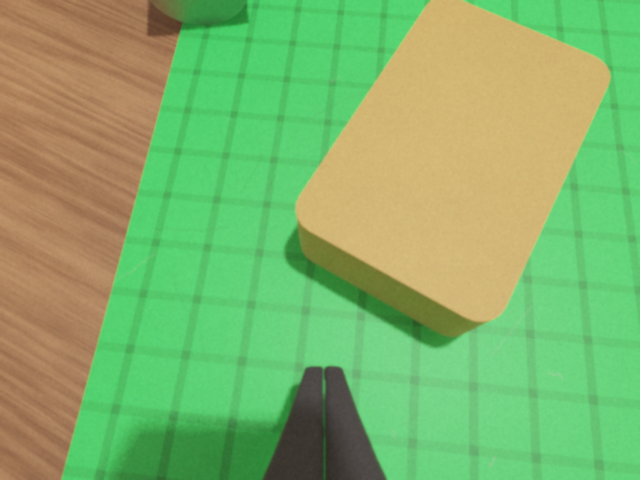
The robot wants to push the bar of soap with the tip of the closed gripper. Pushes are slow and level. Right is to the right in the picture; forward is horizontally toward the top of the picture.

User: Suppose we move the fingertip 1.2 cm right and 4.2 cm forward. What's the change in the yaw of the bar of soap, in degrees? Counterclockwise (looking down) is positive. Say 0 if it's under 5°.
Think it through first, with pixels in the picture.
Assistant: The push goes from (323, 377) to (365, 219).
In the picture, it goes mostly up.
The center of mass is at (448, 160). Projected to the push's height, it's at (456, 146).
The push's line passes left of the center of mass.
Pushing up, left of the center of mass, turns it clockwise.
Answer: -6
